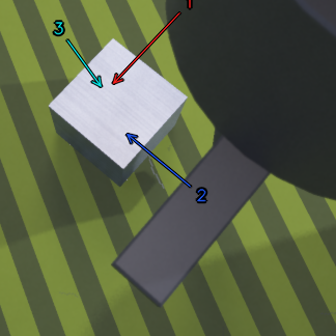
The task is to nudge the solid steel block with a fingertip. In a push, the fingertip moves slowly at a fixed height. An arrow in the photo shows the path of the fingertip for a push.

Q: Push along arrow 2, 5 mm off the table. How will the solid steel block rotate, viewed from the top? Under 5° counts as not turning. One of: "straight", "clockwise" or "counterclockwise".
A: straight
